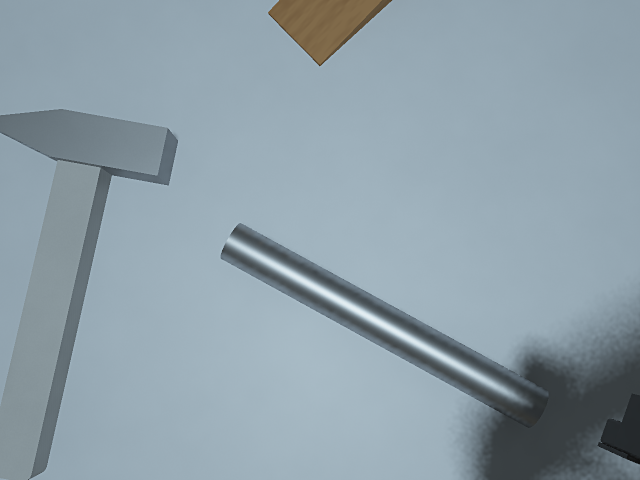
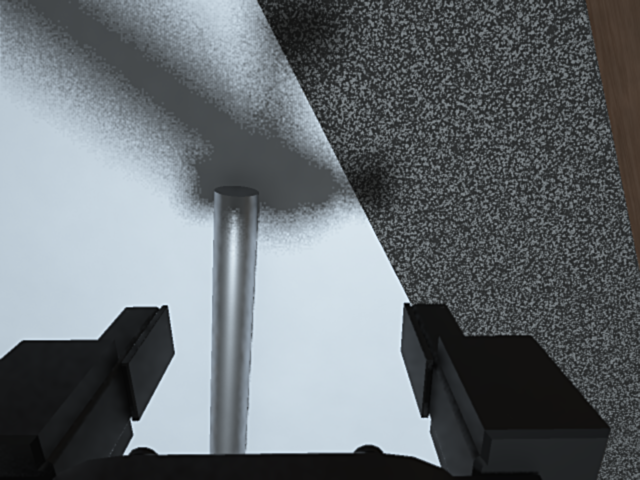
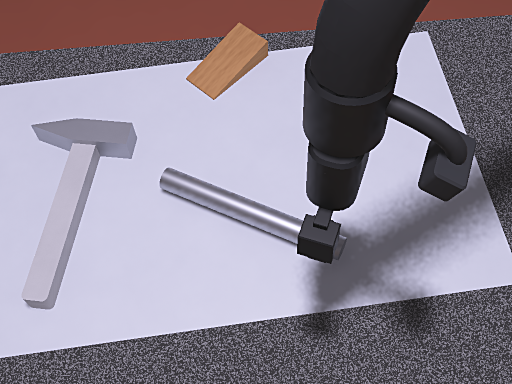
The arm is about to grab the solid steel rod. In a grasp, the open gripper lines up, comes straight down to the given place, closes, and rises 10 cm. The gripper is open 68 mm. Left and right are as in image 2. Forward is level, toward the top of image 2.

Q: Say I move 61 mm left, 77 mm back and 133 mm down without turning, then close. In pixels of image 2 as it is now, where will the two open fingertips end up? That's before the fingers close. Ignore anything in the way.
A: (156, 322) and (261, 321)

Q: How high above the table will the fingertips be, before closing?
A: 19 mm

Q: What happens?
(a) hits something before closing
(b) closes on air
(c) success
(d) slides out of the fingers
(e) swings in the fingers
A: d

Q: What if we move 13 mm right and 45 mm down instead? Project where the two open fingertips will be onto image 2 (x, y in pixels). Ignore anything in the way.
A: (240, 268) and (412, 266)

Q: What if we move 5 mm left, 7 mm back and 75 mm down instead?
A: (214, 257) and (360, 255)

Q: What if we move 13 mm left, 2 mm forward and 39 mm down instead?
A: (169, 270) and (348, 268)

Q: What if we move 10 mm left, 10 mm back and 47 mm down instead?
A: (187, 290) and (354, 288)

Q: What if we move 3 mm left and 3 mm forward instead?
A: (162, 320) and (393, 318)

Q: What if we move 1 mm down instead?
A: (173, 328) and (401, 325)

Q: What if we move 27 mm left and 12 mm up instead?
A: (57, 353) and (309, 351)
